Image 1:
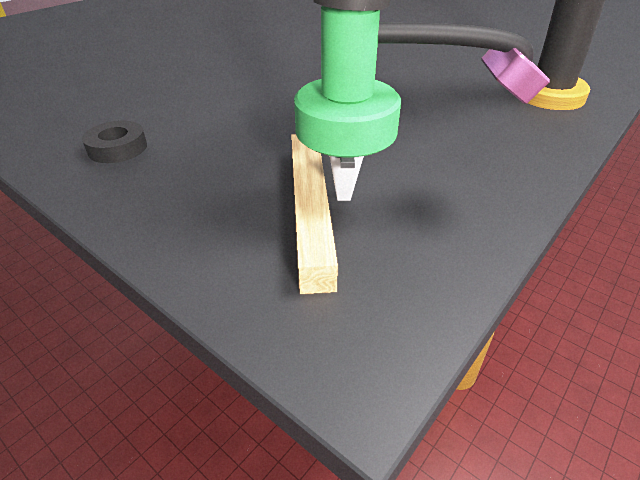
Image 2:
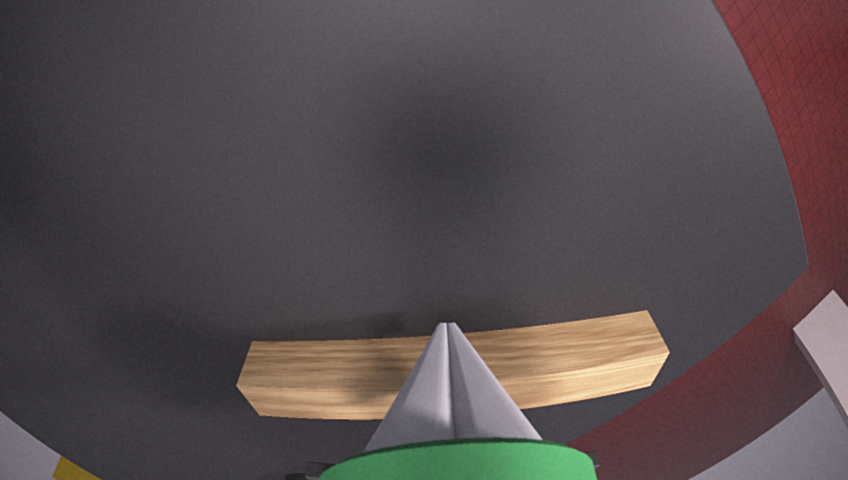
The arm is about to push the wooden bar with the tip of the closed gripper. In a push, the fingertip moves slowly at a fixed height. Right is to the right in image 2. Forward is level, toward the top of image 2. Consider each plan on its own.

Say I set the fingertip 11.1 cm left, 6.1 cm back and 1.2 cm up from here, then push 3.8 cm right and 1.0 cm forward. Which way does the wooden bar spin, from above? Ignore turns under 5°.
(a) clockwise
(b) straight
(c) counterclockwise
b

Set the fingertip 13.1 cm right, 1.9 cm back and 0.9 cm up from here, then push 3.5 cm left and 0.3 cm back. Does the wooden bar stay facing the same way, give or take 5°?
Yes.

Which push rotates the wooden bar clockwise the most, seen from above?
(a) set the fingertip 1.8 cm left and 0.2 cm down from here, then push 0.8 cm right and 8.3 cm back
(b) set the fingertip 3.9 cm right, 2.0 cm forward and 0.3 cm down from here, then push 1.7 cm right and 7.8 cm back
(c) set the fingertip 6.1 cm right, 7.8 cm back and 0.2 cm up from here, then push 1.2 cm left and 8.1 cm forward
(b)

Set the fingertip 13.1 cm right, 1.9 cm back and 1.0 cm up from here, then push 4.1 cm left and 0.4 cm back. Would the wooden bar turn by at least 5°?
No.

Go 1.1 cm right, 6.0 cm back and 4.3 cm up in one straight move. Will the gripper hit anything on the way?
Yes.

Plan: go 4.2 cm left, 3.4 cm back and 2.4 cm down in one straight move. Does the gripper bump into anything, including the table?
Yes
